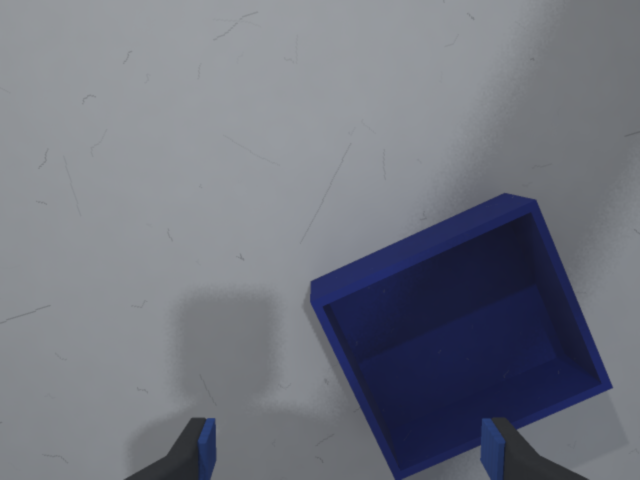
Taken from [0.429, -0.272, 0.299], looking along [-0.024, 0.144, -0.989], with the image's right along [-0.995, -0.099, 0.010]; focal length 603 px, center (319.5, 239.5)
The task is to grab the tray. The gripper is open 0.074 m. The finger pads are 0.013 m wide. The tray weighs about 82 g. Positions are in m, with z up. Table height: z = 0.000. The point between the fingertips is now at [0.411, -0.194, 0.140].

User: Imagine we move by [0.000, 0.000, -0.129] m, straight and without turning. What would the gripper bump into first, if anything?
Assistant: Nothing

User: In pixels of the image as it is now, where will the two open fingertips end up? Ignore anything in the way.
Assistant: [258, 314] and [408, 315]

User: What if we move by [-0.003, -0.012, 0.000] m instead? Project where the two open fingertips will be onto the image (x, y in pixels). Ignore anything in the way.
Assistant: [228, 398] and [495, 398]

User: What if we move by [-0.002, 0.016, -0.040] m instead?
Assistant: [235, 428] and [447, 428]

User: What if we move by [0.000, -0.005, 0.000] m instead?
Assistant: [217, 421] and [483, 421]

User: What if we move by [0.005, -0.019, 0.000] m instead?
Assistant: [204, 372] and [473, 372]

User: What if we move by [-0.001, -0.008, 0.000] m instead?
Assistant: [220, 412] and [486, 412]

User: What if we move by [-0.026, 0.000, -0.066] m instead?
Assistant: [309, 364] and [499, 364]
